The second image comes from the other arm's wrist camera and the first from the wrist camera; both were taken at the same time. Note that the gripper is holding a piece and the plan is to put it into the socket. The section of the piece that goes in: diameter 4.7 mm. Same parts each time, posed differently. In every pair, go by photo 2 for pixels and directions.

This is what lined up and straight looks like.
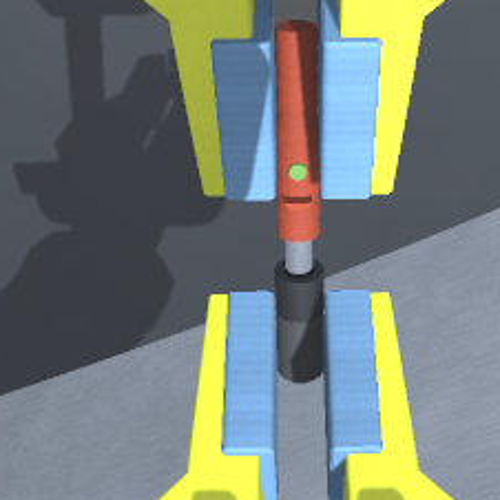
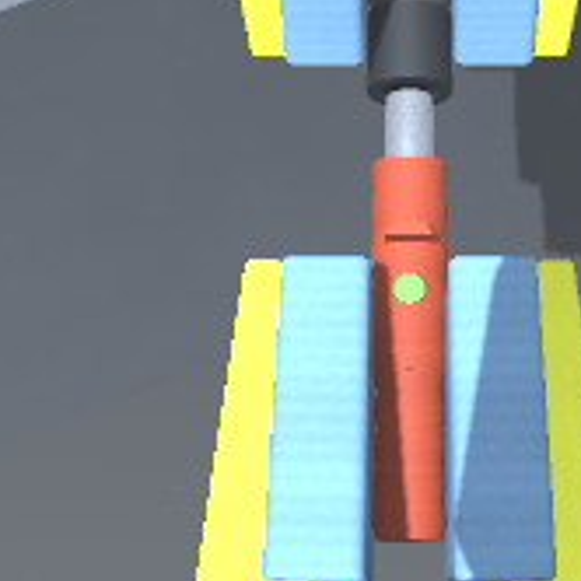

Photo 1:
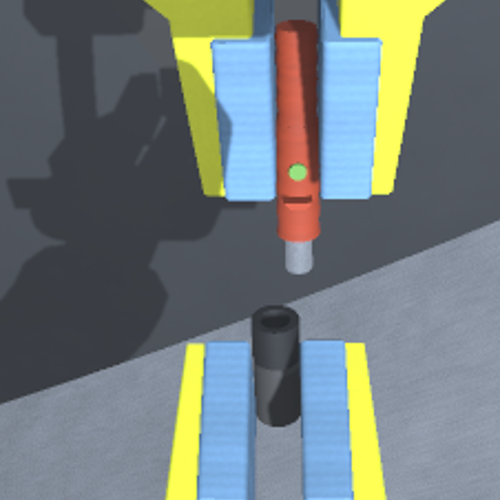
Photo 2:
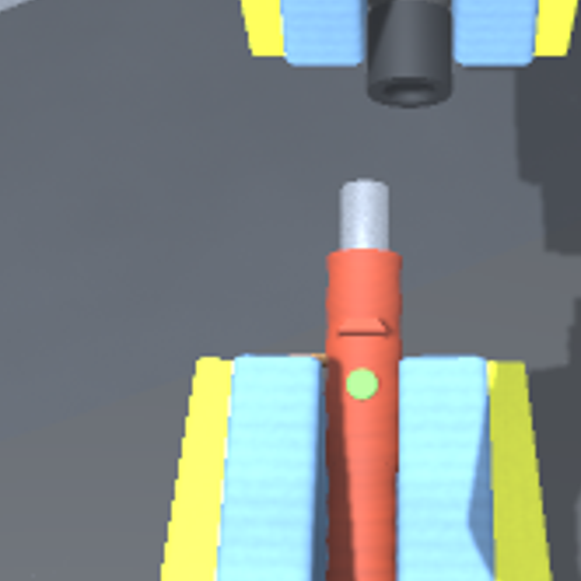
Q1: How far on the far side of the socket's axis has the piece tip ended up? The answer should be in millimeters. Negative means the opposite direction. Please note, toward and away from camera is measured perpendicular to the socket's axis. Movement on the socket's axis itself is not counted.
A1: 3.0
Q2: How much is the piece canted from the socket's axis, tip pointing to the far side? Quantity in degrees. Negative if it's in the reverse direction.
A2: 0
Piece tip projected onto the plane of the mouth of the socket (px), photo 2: (366, 102)

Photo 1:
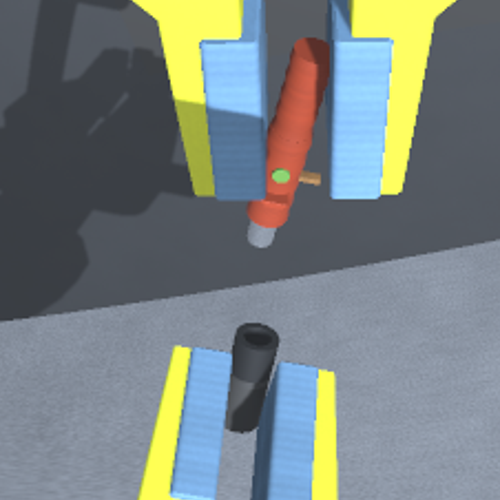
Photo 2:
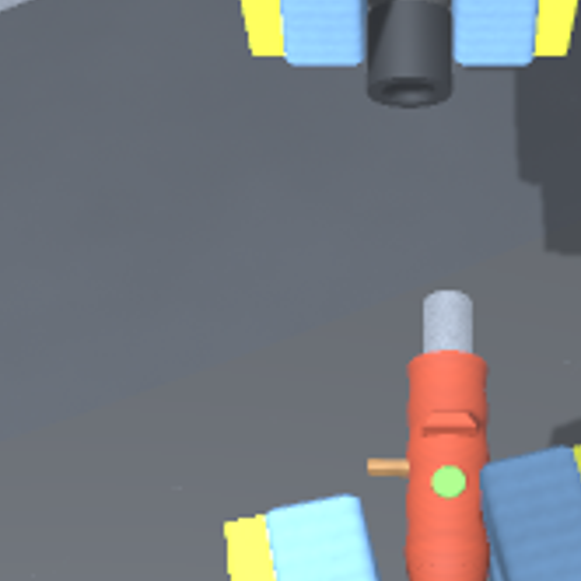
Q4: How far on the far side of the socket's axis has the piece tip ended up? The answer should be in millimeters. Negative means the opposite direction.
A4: 1.6
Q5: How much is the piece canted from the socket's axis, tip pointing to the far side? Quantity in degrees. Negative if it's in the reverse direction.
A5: 18
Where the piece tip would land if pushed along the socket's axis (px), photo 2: (445, 98)
